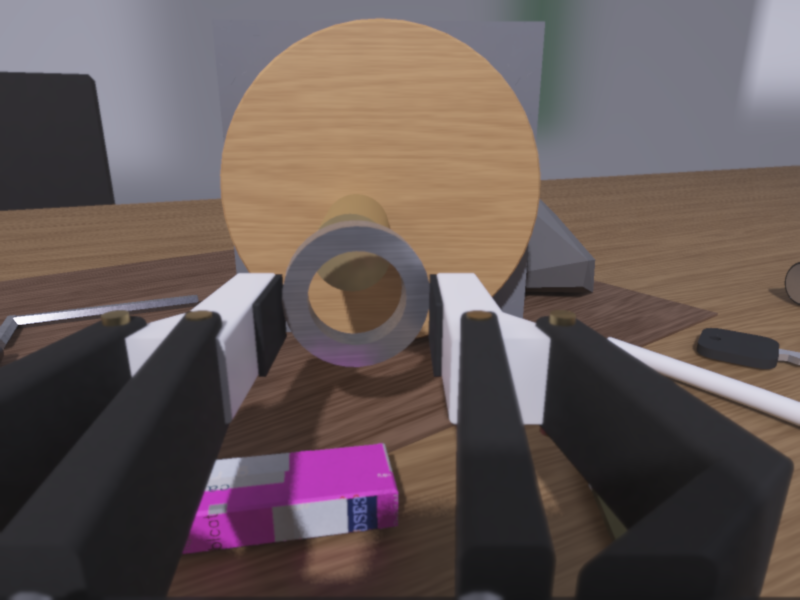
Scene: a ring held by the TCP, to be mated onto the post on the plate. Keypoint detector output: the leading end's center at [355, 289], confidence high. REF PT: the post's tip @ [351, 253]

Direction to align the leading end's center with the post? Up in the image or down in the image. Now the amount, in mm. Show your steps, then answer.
Leading end at [355, 289], post at [351, 253]
Gap along the axis ≈ 14.1 mm
Pushed straight on, it lands at [357, 275]
Its miss has a component of 21.7 px down in the image
Scale that way ≈ 3.42 px/mm
Offset = 21.7 / 3.42 = 6.3 mm
Answer: 6.3 mm up

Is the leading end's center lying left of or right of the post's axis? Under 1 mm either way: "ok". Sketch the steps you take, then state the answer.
Leading end at [355, 289], post at [351, 253]
Gap along the axis ≈ 14.1 mm
Pushed straight on, it lands at [357, 275]
Its miss has a component of 5.9 px right
Scale that way ≈ 3.53 px/mm
Offset = 5.9 / 3.53 = 1.7 mm
Answer: Right

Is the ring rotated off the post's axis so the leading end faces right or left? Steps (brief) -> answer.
Leading end at [355, 289]
10 mm back along its center line: [358, 302]
If it were straight, that would be at [353, 302]
The difference has a component of 4.4 px right
At about 4.1 px/mm, that's 4.4 / 4.1 = 1.1 mm
Its rear end leans asin(1.1 / 10) = 6° that way, so its leading end points left
Answer: Left

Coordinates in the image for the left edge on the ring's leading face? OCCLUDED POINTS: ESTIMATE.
[284, 292]

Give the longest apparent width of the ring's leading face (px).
141

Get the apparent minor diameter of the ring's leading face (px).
133

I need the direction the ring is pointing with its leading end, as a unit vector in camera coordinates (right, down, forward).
[-0.14, -0.32, 0.94]

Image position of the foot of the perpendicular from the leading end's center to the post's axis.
[348, 266]
